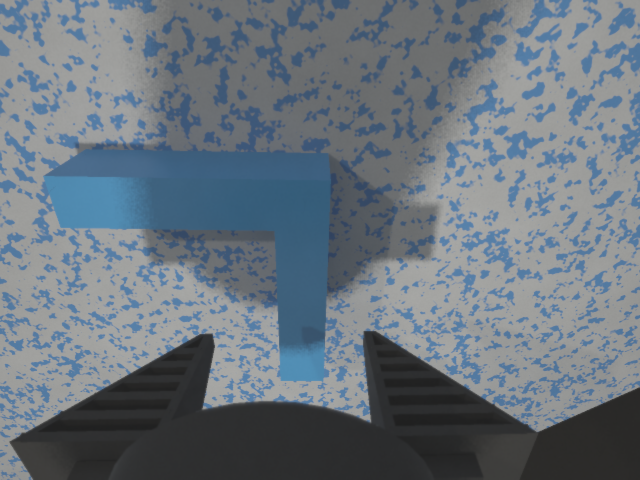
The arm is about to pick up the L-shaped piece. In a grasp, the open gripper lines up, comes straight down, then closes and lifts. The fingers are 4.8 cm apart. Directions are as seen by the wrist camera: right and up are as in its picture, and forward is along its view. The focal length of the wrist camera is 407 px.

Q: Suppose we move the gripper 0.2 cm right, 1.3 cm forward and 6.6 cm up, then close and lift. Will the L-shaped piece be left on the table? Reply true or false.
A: true
